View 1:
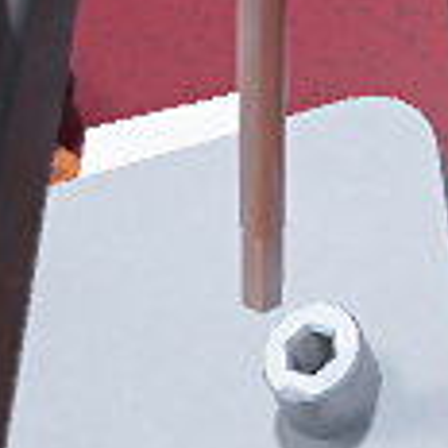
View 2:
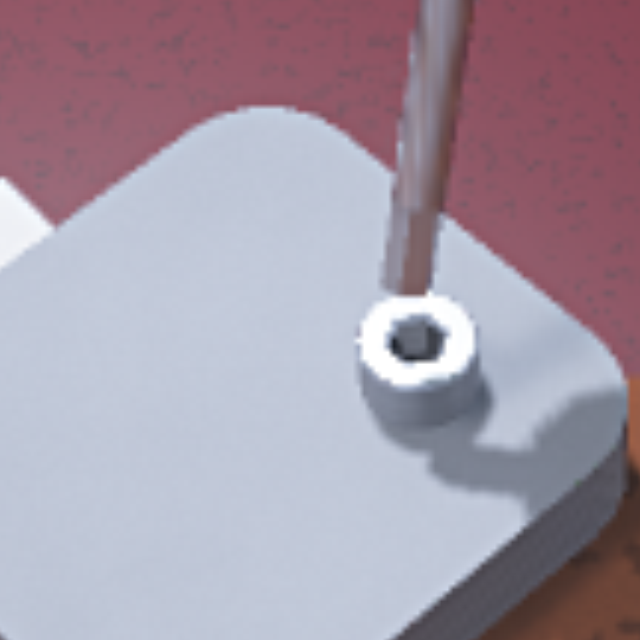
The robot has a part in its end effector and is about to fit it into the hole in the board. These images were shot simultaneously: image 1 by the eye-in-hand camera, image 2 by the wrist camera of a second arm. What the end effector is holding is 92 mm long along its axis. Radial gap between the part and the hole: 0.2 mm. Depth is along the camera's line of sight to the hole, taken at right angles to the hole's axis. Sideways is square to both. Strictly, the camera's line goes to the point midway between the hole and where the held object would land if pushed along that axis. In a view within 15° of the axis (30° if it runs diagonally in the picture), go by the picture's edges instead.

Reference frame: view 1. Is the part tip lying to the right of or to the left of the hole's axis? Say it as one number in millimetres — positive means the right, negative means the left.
-2.0
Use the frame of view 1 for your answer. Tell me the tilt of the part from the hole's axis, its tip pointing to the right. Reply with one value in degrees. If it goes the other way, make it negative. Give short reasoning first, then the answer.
Tip at [262, 298]
30 mm back along its center line: [262, 59]
If it were straight, that would be at [158, 104]
The difference has a component of 113.0 px to the right
At about 10.25 px/mm, that's 113.0 / 10.25 = 11.0 mm
Its back end leans asin(11.0 / 30) = 22° that way, so its tip points to the left
Final answer: -22
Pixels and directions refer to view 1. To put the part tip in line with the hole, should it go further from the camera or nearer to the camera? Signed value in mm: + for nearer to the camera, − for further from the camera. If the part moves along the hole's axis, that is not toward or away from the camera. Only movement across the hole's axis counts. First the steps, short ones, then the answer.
View 1: tip at [262, 298], hole at [310, 349]
View 2: tip at [405, 287], hole at [416, 338]
Let g be the gap along the axis, d the offset away from view 1's camera, and s the offset to the right in view 1
s ≈ -2.0 mm
In view 1 it looks 6.6 mm out along the axis: 0.65 g + 0.76 d + 0.01 s = 6.6
In view 2 it looks -0.6 mm across the axis (right is positive): -0.88 d + 0.48 s = -0.6
Solving: g = 10.7 mm, d = -0.4 mm
Final answer: -0.4
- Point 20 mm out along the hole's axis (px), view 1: [247, 228]
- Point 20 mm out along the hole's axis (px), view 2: [407, 207]
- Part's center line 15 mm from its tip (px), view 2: [425, 147]
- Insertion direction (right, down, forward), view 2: [0.04, 0.58, 0.82]
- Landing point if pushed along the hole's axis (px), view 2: [411, 355]
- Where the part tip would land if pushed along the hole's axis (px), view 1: [296, 361]
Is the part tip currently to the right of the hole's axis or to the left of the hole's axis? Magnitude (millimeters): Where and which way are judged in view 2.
Left, 0.6 mm
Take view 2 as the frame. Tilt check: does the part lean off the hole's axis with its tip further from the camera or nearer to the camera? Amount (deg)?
Nearer, 19 degrees
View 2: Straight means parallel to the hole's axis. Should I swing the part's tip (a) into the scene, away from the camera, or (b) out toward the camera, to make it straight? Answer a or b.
a
